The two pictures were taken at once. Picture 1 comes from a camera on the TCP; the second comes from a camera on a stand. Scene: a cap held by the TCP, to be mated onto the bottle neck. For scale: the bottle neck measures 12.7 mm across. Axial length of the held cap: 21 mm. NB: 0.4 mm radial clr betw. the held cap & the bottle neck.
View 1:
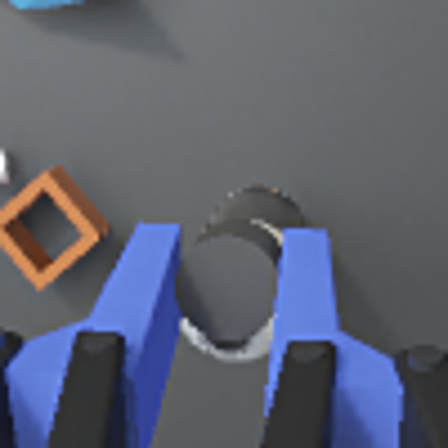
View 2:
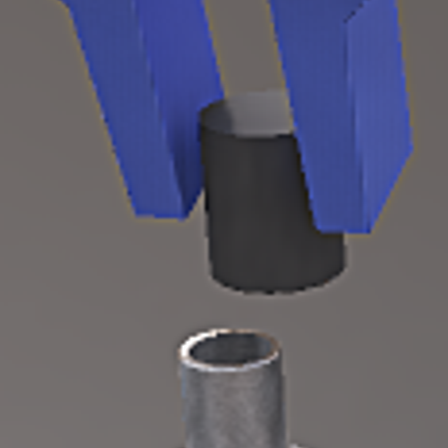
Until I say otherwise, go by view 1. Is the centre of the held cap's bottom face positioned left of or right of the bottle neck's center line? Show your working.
Leading end at [238, 265], bottle neck at [228, 324]
Gap along the axis ≈ 5.8 mm
Pushed straight on, it lands at [240, 259]
Its miss has a component of 14.1 px right
Scale that way ≈ 5.44 px/mm
Offset = 14.1 / 5.44 = 2.6 mm
Answer: right
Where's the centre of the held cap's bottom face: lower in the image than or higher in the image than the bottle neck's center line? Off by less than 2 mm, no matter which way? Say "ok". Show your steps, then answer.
Leading end at [238, 265], bottle neck at [228, 324]
Gap along the axis ≈ 5.8 mm
Pushed straight on, it lands at [240, 259]
Its miss has a component of 65.0 px up in the image
Scale that way ≈ 5.33 px/mm
Offset = 65.0 / 5.33 = 12.2 mm
Answer: higher
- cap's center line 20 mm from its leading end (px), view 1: [227, 288]
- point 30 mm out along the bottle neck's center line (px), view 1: [212, 372]
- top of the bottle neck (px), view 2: [229, 348]
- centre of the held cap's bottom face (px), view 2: [278, 269]
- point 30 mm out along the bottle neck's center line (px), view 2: [211, 119]
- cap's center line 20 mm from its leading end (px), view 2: [267, 117]
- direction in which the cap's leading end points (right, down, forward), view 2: [0.04, 0.87, 0.48]
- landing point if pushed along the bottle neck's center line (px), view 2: [281, 312]
